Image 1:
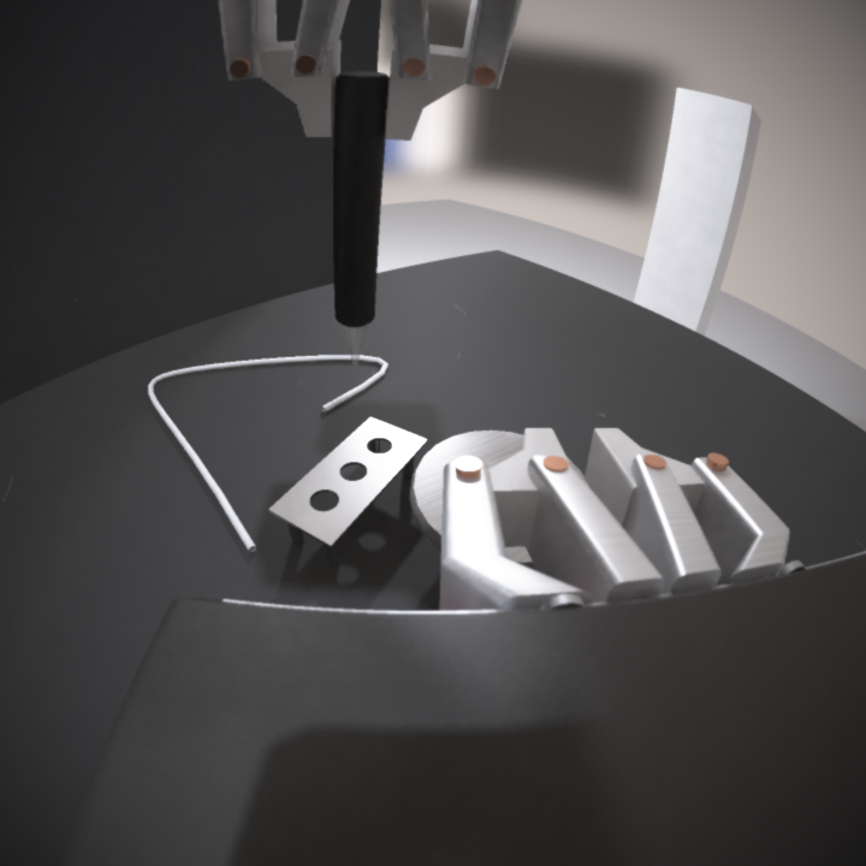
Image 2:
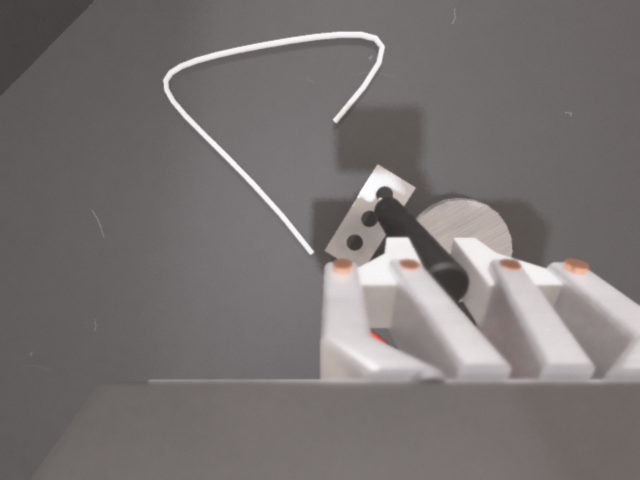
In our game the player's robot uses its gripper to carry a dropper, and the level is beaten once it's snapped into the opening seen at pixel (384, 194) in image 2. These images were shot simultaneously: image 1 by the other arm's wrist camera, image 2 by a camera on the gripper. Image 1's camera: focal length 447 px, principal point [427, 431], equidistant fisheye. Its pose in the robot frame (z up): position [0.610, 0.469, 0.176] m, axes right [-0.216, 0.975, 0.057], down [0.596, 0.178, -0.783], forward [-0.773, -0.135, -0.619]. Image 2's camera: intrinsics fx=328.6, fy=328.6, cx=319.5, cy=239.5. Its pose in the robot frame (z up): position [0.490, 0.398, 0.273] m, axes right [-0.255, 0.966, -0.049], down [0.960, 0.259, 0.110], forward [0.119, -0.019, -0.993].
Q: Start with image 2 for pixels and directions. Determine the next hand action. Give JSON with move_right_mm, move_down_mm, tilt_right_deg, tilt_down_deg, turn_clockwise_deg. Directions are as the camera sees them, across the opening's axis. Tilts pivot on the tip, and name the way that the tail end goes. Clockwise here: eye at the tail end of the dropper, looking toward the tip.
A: {"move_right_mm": 8.2, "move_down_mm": -3.6, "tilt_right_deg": -3, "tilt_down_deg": -14, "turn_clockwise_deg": 0}

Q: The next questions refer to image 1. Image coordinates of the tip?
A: [355, 363]

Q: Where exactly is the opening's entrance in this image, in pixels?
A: [379, 445]

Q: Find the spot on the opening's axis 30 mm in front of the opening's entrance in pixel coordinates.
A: [379, 383]

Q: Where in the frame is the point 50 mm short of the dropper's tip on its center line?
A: [356, 235]

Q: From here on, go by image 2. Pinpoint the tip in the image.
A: [380, 199]

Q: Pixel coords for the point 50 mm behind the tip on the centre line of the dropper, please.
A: [402, 229]

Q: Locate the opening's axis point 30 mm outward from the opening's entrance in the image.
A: [392, 193]

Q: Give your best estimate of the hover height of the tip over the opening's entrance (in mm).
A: 41 mm

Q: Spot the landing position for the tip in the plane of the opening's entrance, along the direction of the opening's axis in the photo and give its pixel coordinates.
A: [371, 200]

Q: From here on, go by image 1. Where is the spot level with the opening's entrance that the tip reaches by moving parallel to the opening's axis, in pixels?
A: [359, 450]
